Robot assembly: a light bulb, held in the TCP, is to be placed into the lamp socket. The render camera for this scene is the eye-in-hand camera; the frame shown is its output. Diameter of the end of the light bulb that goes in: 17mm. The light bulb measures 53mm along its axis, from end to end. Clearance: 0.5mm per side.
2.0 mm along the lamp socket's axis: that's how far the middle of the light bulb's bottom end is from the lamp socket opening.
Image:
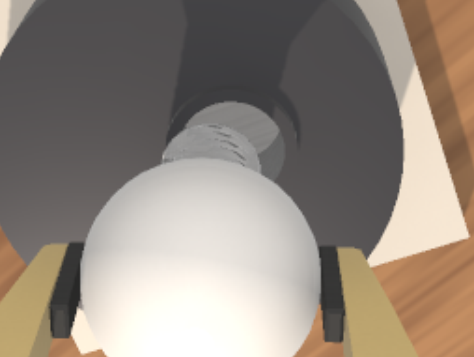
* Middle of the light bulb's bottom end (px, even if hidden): (210, 167)
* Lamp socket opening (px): (231, 152)
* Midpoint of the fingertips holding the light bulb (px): (202, 258)
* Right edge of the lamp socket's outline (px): (284, 155)
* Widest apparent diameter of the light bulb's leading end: 92 px
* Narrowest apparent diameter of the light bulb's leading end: 84 px
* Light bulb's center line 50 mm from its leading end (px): (196, 328)
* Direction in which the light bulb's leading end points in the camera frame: [0.03, -0.44, 0.90]
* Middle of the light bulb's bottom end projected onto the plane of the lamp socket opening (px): (211, 162)
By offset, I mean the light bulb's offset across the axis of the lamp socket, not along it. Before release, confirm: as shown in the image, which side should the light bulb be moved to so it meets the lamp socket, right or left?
Right
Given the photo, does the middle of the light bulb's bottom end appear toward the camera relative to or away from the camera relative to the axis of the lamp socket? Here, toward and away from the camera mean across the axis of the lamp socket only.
Away
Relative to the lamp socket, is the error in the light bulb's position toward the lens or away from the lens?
Away from the lens
